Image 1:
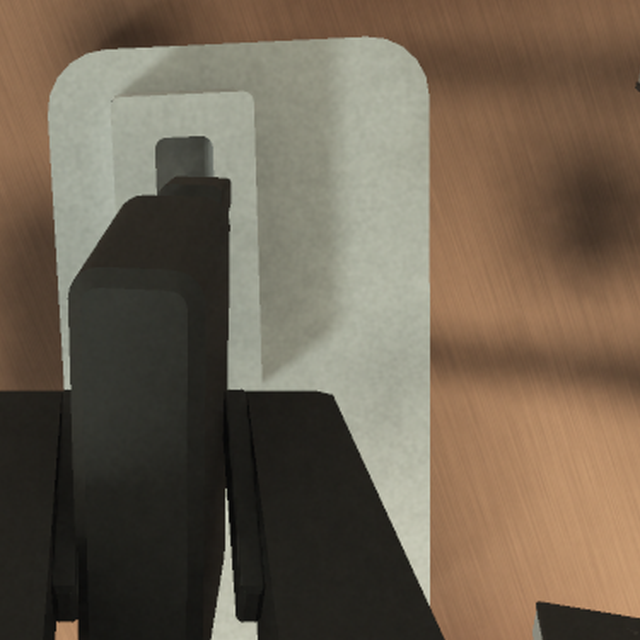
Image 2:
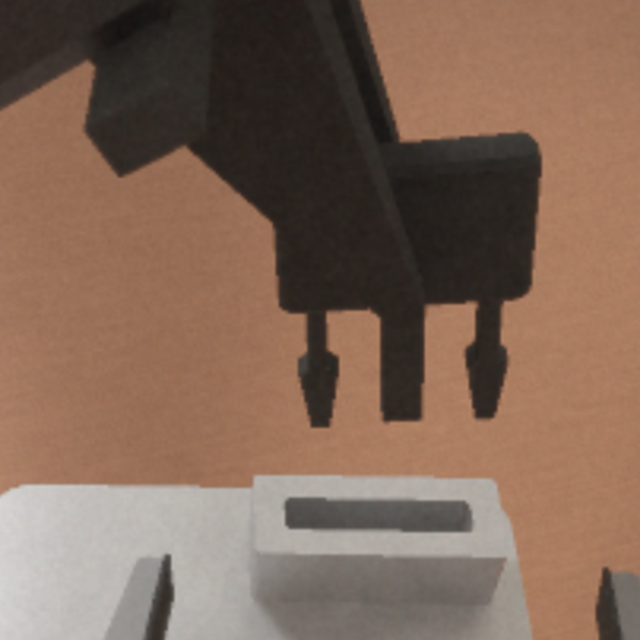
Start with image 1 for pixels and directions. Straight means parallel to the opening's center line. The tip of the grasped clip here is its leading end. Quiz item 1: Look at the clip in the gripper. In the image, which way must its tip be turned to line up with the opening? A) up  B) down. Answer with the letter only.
B

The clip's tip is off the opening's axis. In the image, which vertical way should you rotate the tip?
Down

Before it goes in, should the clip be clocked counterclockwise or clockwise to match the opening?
counterclockwise

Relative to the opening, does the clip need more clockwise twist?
No.

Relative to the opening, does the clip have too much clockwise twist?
Yes.

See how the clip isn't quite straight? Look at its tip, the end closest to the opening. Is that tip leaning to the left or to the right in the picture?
Right
